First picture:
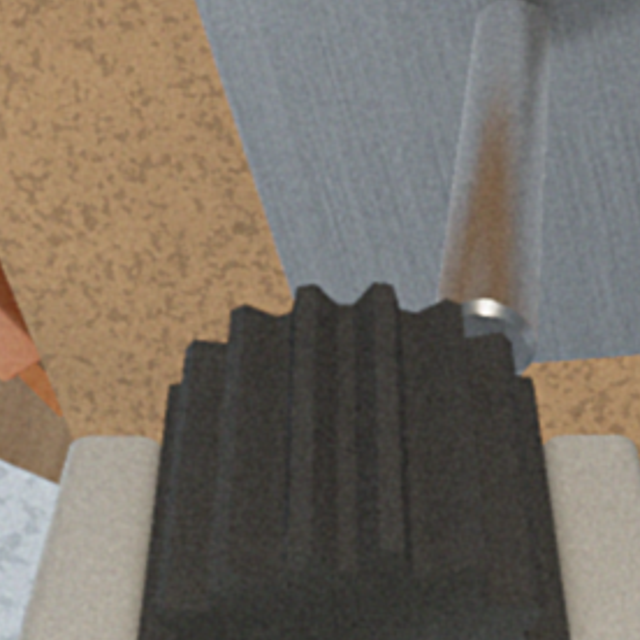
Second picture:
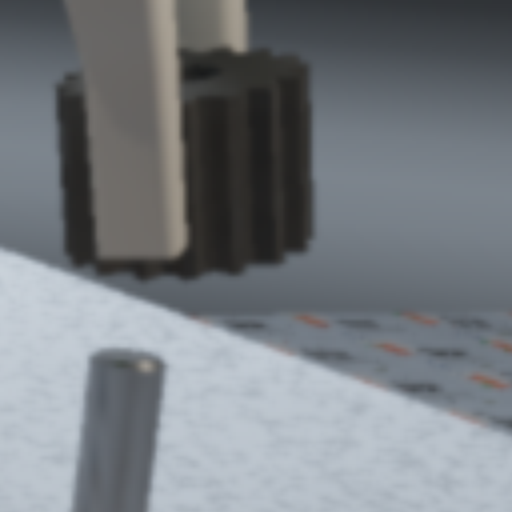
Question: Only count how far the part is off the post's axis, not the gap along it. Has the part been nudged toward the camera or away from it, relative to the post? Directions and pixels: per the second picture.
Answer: Away from it

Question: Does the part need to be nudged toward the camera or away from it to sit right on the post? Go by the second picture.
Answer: Toward it

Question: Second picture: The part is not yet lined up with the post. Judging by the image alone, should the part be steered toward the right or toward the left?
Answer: Toward the left

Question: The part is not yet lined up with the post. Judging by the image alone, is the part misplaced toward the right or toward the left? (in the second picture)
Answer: Toward the right

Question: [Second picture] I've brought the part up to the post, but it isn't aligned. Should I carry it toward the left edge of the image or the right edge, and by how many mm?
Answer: The left edge, 5.9 mm

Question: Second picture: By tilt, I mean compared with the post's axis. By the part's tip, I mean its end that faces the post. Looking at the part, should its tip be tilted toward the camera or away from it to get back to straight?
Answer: toward

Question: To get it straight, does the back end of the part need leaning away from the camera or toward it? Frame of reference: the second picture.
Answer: Away from the camera

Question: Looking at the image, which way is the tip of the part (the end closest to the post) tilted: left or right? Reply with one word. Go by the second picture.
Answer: right

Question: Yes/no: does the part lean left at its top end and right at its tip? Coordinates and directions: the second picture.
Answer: yes
